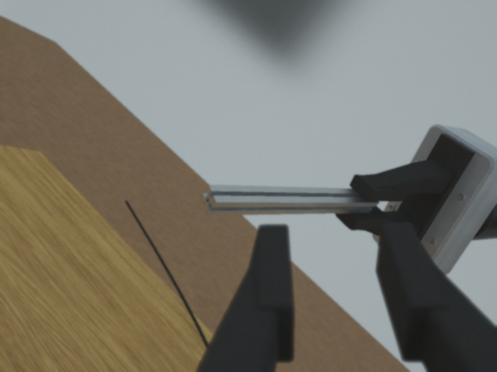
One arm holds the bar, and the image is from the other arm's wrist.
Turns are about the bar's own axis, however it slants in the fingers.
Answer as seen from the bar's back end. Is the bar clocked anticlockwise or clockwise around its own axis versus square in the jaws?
anticlockwise
